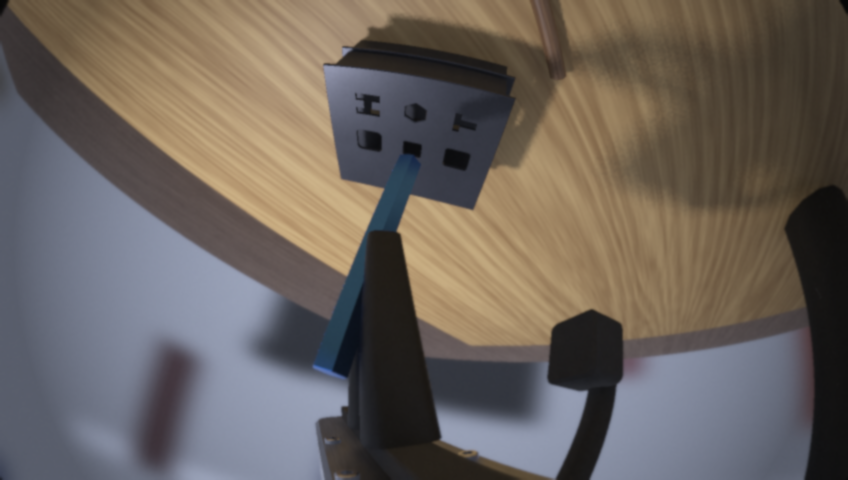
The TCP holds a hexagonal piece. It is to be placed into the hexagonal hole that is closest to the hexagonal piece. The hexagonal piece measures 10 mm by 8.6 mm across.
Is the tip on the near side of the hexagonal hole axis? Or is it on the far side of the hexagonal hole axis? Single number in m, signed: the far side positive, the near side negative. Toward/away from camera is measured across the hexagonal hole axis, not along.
0.0025
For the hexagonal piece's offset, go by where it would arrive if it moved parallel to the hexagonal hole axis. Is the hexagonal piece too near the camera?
No
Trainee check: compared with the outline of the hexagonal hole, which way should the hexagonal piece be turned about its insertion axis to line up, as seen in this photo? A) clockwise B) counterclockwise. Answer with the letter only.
B
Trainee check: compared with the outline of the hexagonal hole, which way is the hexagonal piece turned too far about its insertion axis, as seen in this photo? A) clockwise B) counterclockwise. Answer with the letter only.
A
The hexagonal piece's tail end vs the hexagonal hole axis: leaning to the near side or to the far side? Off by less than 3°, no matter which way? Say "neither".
Near side
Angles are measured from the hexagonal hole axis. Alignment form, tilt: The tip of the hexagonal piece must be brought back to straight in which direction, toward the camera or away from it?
The tip must be brought back 5° toward the camera.
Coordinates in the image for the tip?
(408, 163)
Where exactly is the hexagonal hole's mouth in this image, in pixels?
(415, 113)
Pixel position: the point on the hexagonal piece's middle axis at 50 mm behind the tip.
(362, 278)
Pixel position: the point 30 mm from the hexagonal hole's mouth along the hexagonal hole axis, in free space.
(394, 159)
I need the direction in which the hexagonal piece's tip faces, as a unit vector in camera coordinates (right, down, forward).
[0.22, -0.80, 0.56]
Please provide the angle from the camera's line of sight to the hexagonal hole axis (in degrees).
37°
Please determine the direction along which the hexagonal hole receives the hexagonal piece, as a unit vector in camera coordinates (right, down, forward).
[0.23, -0.84, 0.49]
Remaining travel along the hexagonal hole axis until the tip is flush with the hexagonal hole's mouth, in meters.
0.0270 m
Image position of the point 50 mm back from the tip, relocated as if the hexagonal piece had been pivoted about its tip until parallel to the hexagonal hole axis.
(364, 284)
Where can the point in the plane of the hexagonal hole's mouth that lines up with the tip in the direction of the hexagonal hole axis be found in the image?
(424, 122)
